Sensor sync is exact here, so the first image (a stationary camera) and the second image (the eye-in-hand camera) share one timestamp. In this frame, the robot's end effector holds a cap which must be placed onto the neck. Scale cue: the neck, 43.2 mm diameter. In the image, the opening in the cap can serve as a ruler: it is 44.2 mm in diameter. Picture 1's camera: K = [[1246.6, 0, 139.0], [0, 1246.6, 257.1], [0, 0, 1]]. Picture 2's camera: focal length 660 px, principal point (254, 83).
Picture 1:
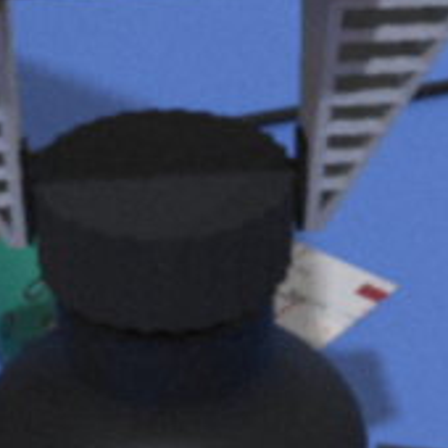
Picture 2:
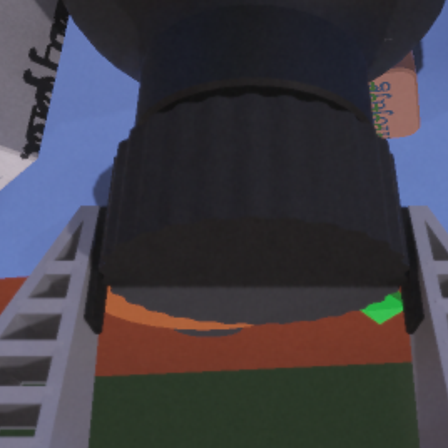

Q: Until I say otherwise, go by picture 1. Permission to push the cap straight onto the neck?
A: Yes. It's lined up and straight, so slide it straight on.
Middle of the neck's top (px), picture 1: (164, 271)
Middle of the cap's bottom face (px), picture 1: (164, 255)
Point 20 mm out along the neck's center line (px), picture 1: (162, 182)
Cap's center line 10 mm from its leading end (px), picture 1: (163, 211)
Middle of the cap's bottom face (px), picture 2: (254, 172)
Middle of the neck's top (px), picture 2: (254, 152)
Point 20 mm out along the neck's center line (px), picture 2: (253, 260)
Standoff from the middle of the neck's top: 3.9 mm
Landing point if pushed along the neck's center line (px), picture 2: (254, 153)
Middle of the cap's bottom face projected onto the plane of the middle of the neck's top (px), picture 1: (164, 272)
